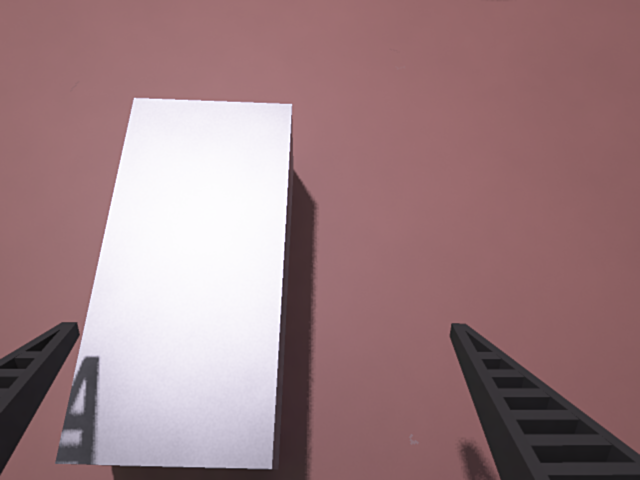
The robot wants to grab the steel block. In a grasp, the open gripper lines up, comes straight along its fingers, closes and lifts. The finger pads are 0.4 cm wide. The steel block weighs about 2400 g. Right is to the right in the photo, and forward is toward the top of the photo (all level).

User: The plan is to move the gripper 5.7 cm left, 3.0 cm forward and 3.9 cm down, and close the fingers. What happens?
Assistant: A finger hits the steel block on the way in.

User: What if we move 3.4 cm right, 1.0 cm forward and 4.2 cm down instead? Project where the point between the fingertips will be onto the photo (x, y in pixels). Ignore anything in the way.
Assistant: [370, 331]
